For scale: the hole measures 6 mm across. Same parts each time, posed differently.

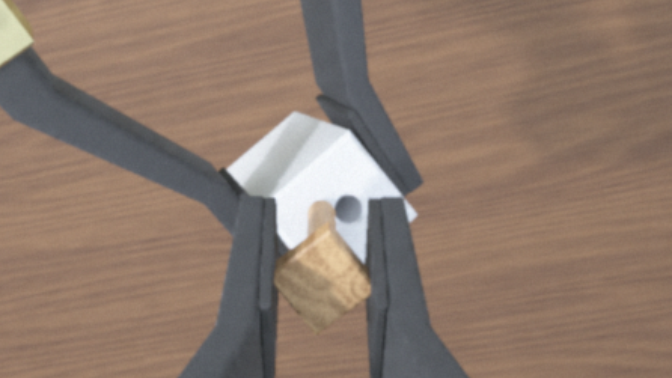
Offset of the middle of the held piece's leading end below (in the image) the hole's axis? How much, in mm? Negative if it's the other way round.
0.3
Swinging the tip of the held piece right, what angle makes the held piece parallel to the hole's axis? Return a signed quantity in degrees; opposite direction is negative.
-13
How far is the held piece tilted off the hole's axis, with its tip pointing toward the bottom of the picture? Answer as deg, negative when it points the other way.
-8
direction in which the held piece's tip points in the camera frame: [0.02, -0.17, 0.99]

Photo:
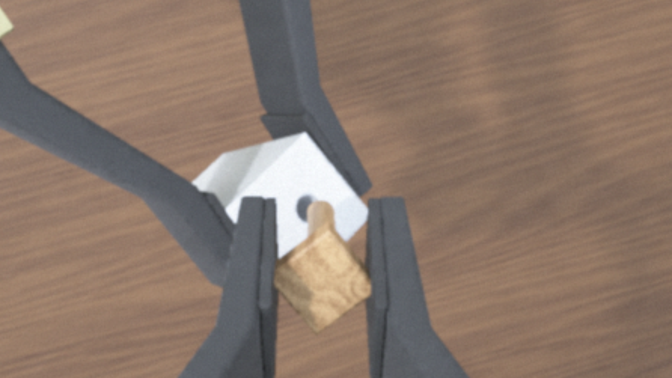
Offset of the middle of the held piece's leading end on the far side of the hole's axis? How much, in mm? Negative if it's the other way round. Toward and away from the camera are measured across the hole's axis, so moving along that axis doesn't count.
-1.0
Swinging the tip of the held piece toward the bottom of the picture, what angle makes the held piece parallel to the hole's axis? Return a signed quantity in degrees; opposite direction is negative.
19
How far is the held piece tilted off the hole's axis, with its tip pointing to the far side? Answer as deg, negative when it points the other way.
26
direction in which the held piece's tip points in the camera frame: [0.02, -0.17, 0.99]

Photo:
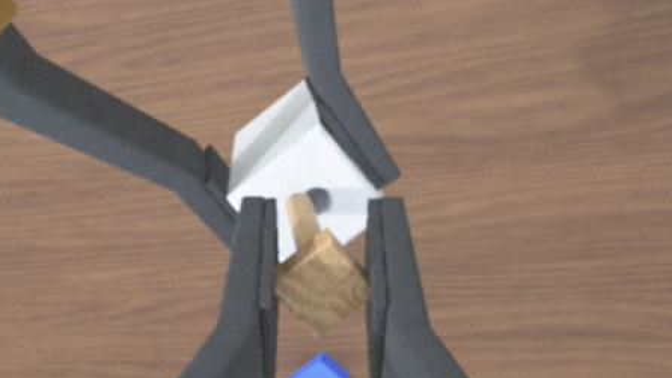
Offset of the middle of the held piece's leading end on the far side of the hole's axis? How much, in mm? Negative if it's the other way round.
-0.7
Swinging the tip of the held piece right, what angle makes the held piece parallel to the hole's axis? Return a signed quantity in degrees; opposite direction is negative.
4
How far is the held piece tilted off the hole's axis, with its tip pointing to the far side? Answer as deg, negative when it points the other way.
-6
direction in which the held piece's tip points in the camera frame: [-0.13, -0.25, 0.96]

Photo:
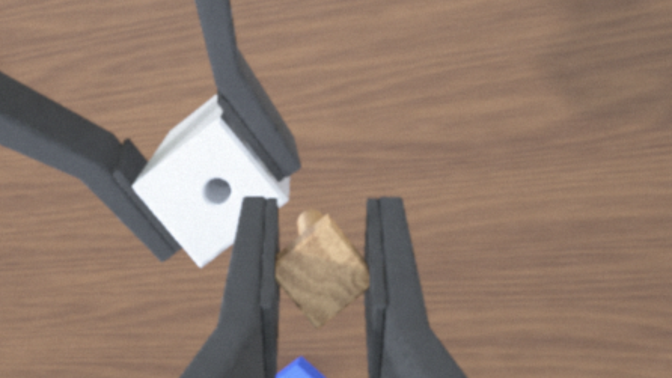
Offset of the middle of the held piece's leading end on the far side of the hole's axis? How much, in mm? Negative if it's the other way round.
0.3
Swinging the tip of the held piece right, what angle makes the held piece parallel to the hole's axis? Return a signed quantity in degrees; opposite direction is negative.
2
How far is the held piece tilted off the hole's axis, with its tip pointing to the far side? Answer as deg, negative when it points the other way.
5
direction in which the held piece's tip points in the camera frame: [-0.04, -0.07, 1.00]

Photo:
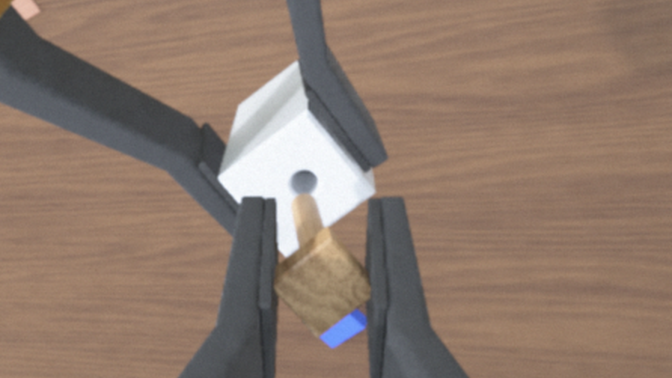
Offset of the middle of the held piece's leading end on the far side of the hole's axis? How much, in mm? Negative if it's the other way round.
1.4
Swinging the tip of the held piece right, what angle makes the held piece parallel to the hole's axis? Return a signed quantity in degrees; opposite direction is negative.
6
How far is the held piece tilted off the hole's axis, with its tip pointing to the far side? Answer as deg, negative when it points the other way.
0
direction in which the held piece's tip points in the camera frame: [-0.09, -0.24, 0.97]

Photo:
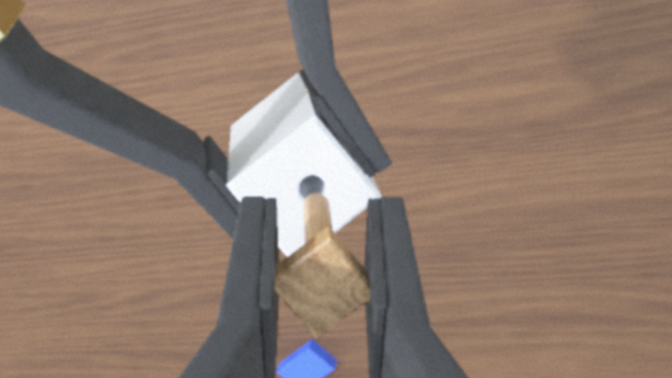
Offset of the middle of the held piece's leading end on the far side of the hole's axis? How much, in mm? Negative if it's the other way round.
-0.1
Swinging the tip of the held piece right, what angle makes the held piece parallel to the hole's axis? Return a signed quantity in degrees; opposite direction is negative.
-3
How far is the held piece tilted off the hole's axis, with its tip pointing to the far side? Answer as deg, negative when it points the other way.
-3
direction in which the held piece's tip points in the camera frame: [-0.01, -0.24, 0.97]

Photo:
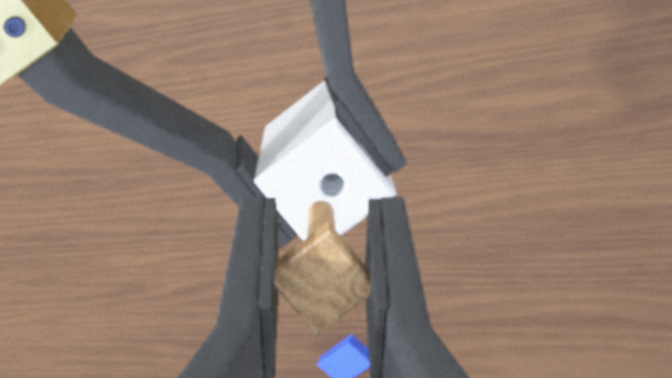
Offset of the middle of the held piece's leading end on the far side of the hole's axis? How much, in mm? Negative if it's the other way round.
-3.3
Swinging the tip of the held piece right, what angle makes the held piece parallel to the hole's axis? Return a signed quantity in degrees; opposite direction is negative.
0
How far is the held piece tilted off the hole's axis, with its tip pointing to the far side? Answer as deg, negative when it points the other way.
0
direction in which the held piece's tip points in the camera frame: [0.02, -0.17, 0.99]

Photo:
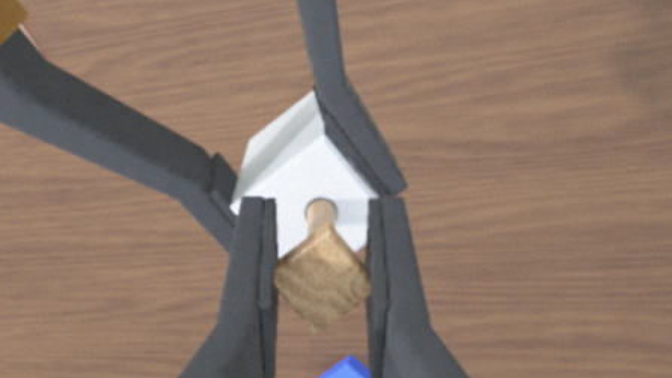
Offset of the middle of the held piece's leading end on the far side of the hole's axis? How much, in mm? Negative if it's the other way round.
0.0
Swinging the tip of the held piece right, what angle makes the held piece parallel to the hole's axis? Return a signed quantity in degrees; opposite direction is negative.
0
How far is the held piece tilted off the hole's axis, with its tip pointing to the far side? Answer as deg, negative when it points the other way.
0
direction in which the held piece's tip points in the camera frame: [0.02, -0.17, 0.99]
